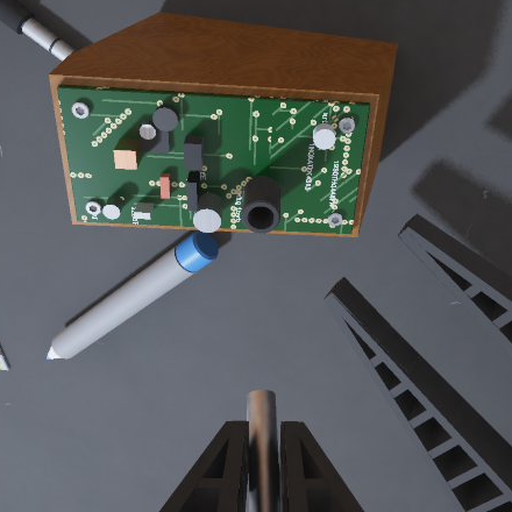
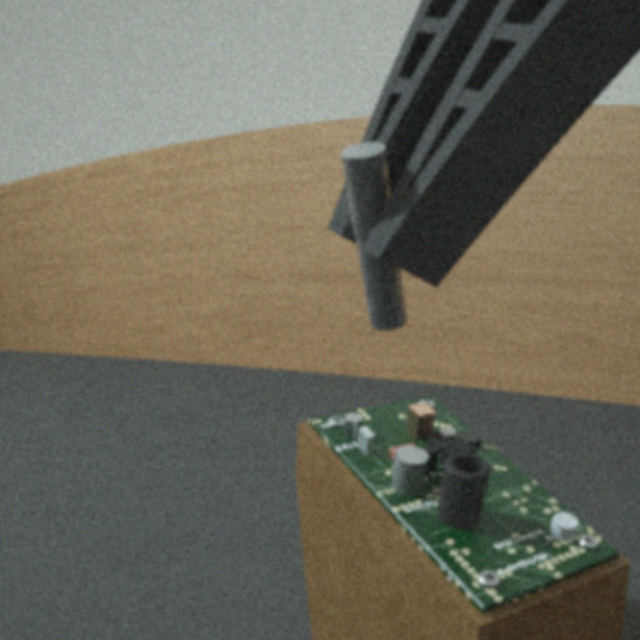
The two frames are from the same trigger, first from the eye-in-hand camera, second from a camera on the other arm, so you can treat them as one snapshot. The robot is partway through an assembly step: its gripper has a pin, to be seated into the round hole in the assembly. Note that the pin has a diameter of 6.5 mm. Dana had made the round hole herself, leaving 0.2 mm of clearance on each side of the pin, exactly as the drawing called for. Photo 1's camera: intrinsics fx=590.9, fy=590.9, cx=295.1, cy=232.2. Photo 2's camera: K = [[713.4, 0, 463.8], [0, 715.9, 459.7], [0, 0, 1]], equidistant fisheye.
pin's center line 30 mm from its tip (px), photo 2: (363, 156)
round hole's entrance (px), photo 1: (260, 218)
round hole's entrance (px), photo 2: (468, 464)
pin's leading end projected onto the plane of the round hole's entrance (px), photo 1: (264, 295)
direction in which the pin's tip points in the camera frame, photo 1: [-0.07, -0.78, 0.62]
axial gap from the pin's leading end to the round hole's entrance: 36.4 mm
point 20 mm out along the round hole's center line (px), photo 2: (484, 381)

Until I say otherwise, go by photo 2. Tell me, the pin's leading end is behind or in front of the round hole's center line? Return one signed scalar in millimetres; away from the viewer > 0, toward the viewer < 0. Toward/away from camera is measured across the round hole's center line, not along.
-17.1

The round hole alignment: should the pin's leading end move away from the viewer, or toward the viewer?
away
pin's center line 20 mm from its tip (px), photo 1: (264, 486)
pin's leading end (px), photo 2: (389, 320)
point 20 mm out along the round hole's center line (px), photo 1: (258, 263)
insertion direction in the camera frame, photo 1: [-0.02, -0.54, 0.84]

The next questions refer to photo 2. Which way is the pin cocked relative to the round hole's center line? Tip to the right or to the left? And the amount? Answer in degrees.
right, 12°

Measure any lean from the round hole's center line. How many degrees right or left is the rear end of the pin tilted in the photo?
12° left.

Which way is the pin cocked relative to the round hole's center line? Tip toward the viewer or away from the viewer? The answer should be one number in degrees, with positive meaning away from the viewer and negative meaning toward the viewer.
+15

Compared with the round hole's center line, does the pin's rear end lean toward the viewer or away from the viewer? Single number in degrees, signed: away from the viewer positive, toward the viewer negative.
-15
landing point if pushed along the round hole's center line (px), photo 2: (369, 495)
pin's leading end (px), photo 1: (261, 395)
